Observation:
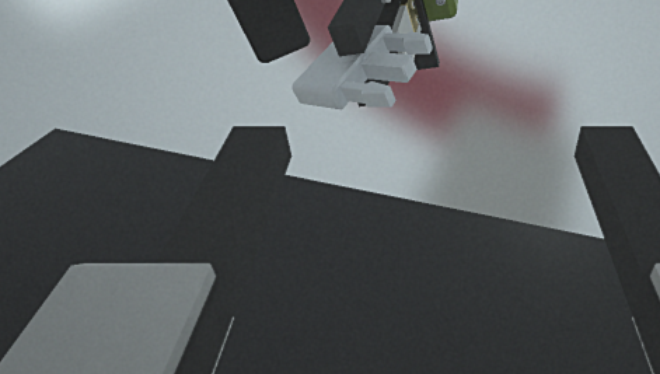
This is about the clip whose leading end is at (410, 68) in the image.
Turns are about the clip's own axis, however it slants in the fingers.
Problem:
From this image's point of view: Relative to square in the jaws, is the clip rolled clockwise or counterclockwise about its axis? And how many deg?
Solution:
4° counterclockwise

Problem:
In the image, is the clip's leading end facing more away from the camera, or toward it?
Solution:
Toward
